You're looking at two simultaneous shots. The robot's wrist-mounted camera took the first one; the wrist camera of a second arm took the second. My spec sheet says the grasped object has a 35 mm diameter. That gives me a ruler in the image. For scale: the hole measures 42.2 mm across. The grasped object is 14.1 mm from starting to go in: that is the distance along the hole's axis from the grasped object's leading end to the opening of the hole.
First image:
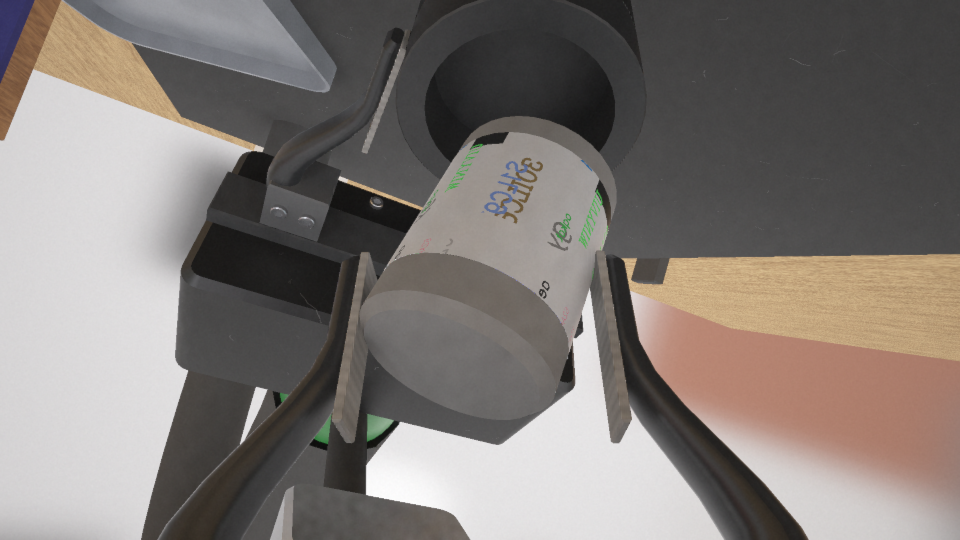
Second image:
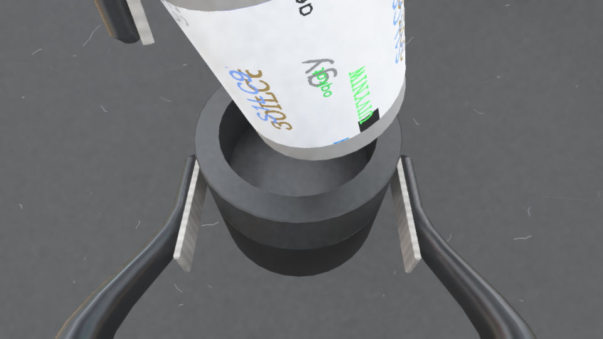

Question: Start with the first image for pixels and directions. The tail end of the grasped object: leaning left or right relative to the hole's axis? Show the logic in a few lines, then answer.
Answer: Leading end at (536, 181)
30 mm back along its center line: (488, 285)
If it were straight, that would be at (534, 295)
The difference has a component of 46.4 px left
At about 5.47 px/mm, that's 46.4 / 5.47 = 8.5 mm
Its tail end leans asin(8.5 / 30) = 16° that way, so its leading end points right
=> Left
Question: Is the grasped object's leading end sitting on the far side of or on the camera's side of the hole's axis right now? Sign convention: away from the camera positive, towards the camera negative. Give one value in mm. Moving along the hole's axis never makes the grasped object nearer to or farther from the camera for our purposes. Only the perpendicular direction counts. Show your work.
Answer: The first image: leading end at (536, 181), hole at (518, 118)
The second image: leading end at (325, 96), hole at (298, 126)
Let g be the gap along the axis, d the offset away from the first image's camera, and s the offset to the right in the first image
s ≈ 4.6 mm
In the first image it looks 12.8 mm out along the axis: 0.61 g + 0.79 d - 0.02 s = 12.8
In the second image it looks 6.7 mm out along the axis: 0.64 g - 0.7 d + 0.33 s = 6.7
Solving: g = 14.1 mm, d = 5.5 mm
=> 5.5
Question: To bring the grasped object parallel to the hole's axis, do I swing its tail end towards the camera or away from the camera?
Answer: Away
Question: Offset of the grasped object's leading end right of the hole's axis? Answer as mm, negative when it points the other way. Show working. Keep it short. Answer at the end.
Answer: Leading end at (536, 181), hole at (518, 118)
Gap along the axis ≈ 14.1 mm
Pushed straight in, it lands at (537, 138)
Its miss has a component of 20.2 px right
Scale that way ≈ 4.42 px/mm
Offset = 20.2 / 4.42 = 4.6 mm
=> 4.6
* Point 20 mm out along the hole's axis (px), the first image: (514, 181)
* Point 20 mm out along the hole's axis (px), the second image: (296, 67)
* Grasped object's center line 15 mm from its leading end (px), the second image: (309, 48)
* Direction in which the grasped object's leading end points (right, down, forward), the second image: [0.27, 0.43, 0.86]
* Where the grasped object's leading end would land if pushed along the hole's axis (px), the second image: (322, 134)
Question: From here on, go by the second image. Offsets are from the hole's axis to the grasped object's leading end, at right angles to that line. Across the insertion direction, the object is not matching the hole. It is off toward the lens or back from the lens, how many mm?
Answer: Toward the lens, 2.6 mm.
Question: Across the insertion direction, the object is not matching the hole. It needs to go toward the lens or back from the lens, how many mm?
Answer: Back from the lens, 2.6 mm.
